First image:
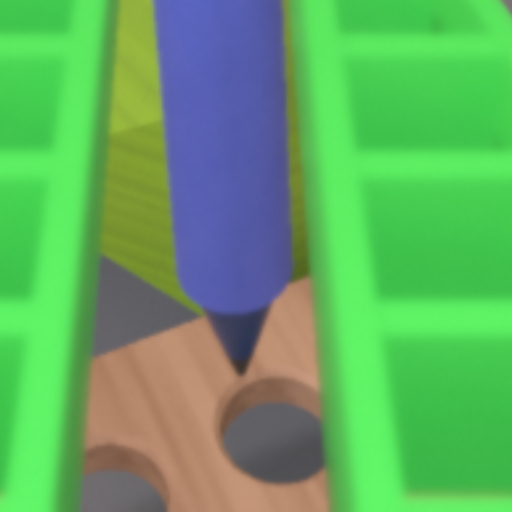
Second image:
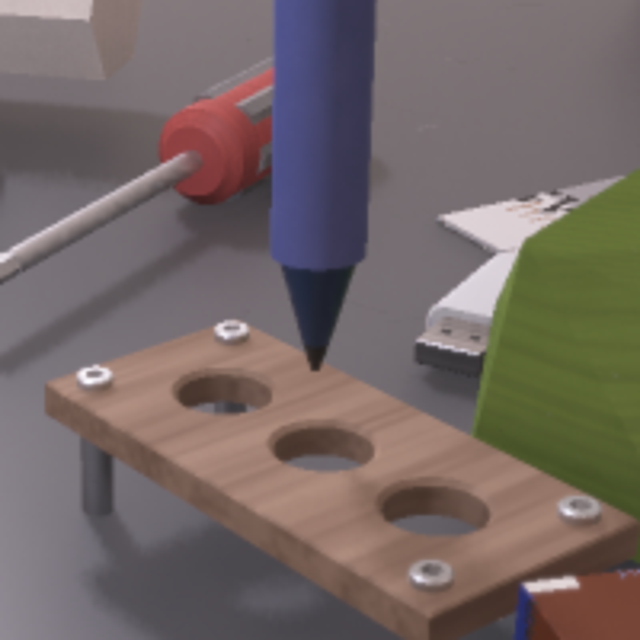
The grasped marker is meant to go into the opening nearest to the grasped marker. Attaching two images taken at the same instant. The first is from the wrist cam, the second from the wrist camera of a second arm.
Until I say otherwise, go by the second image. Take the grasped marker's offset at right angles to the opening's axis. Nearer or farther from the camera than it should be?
farther

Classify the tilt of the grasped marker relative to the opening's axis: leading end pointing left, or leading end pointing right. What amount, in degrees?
Right, 0.8 deg

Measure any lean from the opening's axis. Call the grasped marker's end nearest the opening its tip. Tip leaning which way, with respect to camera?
Toward the camera.

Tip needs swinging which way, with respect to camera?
Away from the camera.
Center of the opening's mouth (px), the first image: (279, 423)
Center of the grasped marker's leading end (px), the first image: (241, 371)
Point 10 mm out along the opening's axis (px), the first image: (282, 365)
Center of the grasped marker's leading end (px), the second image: (315, 369)
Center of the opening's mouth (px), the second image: (324, 444)
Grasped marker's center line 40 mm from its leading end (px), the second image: (323, 82)
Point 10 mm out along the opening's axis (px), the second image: (327, 380)
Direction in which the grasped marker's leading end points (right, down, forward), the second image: [0.05, 0.88, 0.48]
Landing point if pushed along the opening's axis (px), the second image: (312, 429)
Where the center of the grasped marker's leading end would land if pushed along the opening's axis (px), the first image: (240, 425)
